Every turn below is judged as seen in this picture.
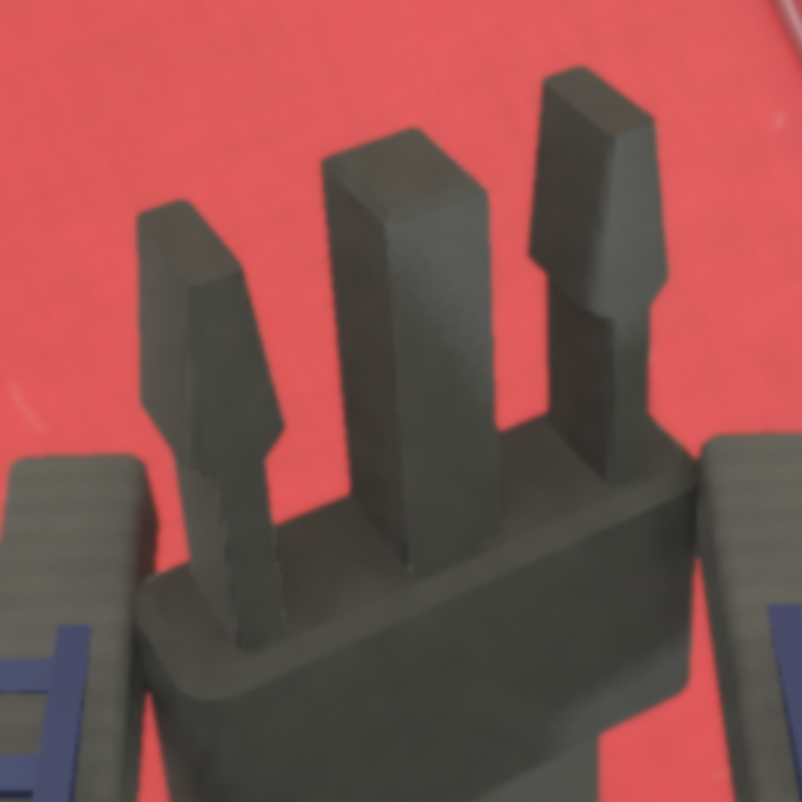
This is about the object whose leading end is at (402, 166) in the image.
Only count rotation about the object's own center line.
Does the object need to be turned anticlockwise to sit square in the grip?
No
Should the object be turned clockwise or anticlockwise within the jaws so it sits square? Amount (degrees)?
Clockwise, 28 degrees
